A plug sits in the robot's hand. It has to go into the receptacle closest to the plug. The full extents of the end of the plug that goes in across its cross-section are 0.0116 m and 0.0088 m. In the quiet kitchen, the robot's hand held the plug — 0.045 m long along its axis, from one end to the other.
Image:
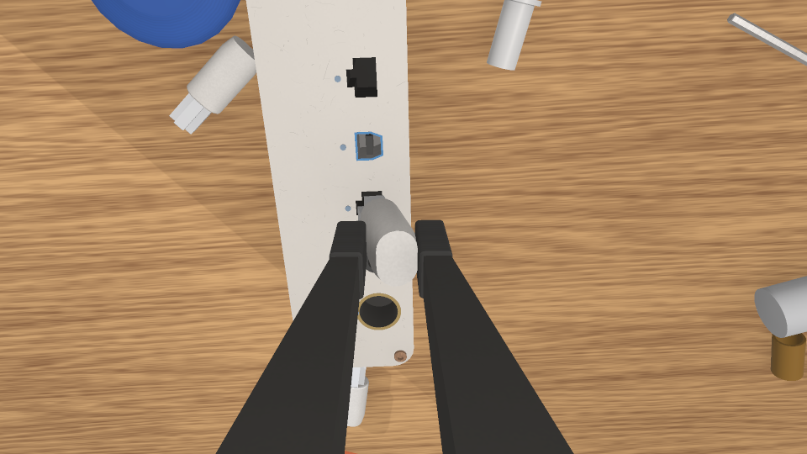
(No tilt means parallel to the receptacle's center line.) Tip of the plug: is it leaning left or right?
Left.
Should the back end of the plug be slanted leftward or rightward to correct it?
It should be slanted leftward.
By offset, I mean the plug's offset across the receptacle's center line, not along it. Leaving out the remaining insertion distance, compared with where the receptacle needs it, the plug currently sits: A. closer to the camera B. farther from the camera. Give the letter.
A
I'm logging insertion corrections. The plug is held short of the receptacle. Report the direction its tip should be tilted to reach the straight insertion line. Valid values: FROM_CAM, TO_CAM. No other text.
TO_CAM
